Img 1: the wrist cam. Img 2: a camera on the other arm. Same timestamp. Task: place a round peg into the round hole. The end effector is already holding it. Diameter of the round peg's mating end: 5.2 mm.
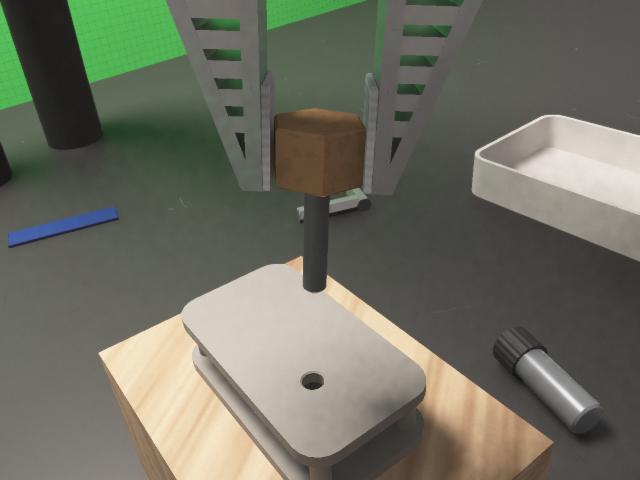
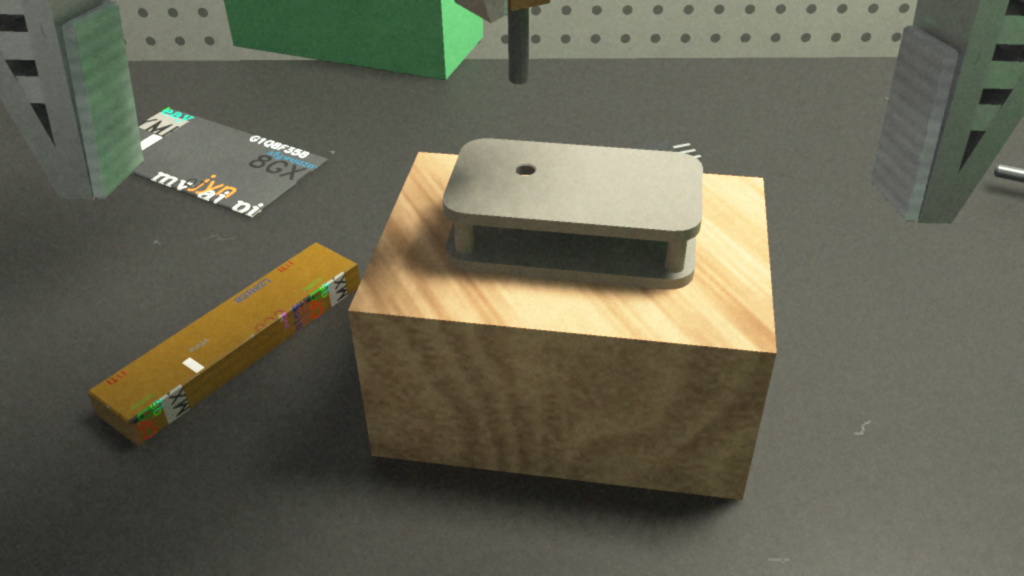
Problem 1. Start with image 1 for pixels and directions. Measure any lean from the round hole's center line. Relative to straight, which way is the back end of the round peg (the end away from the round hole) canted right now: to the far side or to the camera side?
Far side

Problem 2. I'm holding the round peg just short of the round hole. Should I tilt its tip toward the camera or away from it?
Away from the camera.

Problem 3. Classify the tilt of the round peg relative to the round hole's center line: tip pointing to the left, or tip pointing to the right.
Left
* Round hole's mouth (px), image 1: [312, 380]
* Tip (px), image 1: [314, 289]
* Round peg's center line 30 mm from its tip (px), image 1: [318, 157]
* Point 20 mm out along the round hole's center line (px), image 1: [306, 317]
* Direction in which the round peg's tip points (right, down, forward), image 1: [-0.03, 0.89, 0.46]
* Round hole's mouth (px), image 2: [525, 169]
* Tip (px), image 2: [518, 81]
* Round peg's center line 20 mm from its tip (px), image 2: [518, 11]
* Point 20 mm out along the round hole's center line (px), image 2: [525, 104]
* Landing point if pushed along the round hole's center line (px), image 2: [519, 173]
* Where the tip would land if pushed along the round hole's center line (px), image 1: [322, 379]
